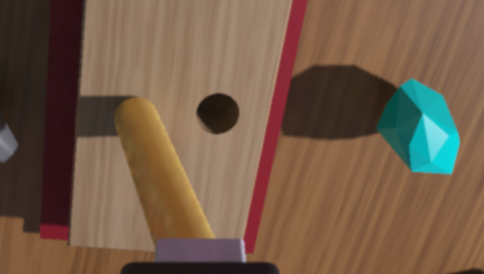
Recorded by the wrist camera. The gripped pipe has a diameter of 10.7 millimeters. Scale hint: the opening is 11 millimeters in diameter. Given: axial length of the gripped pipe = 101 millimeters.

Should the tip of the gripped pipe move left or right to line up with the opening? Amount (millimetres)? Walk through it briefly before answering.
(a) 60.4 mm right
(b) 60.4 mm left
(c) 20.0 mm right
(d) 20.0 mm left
Tip at (135, 118), opening at (217, 114)
Gap along the axis ≈ 1.4 mm
Pushed straight in, it lands at (135, 115)
Its miss has a component of 80.7 px left
Scale that way ≈ 4.03 px/mm
Offset = 80.7 / 4.03 = 20.0 mm
Final answer: c
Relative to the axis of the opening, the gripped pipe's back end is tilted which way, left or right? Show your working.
Tip at (135, 118)
50 mm back along its center line: (173, 215)
If it were straight, that would be at (144, 219)
The difference has a component of 29.6 px right
At about 5.22 px/mm, that's 29.6 / 5.22 = 5.7 mm
Its back end leans asin(5.7 / 50) = 7° that way, so its tip points left
Final answer: Right
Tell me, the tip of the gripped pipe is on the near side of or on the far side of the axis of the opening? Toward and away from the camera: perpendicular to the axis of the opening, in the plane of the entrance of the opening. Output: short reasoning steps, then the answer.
Tip at (135, 118), opening at (217, 114)
Gap along the axis ≈ 1.4 mm
Pushed straight in, it lands at (135, 115)
Its miss has a component of 14.2 px to the near side
Scale that way ≈ 3.77 px/mm
Offset = 14.2 / 3.77 = 3.8 mm
Final answer: Near side
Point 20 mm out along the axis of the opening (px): (228, 147)
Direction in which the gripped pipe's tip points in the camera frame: [-0.21, -0.52, 0.83]
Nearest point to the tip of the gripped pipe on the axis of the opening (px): (218, 116)
